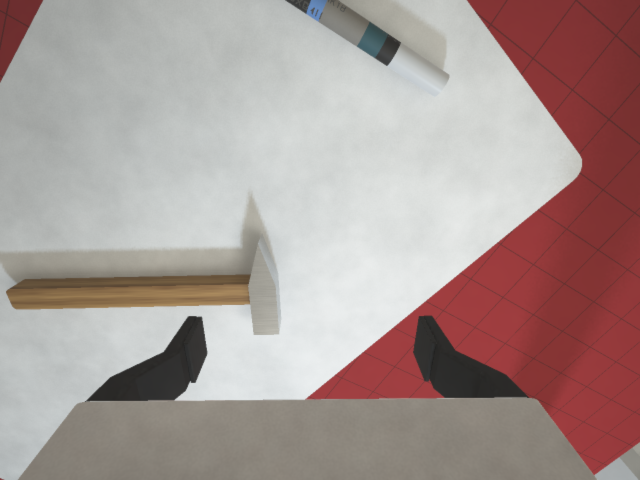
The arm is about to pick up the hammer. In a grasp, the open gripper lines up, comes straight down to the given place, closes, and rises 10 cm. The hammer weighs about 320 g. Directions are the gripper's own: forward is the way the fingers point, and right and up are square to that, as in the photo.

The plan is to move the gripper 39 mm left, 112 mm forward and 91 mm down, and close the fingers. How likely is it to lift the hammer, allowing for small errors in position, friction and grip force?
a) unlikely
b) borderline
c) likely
b

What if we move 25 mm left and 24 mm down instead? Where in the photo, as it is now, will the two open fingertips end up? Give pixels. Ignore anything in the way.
(163, 371) and (364, 370)

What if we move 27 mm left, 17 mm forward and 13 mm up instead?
(161, 295) and (362, 295)

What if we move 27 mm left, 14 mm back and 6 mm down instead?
(142, 364) and (368, 362)

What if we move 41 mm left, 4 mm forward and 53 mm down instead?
(148, 403) and (334, 401)

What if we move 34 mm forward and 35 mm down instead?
(226, 344) and (393, 343)

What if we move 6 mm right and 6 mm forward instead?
(219, 327) and (423, 326)

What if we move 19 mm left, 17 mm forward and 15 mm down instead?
(184, 336) and (372, 336)

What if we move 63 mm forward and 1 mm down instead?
(232, 275) and (389, 276)
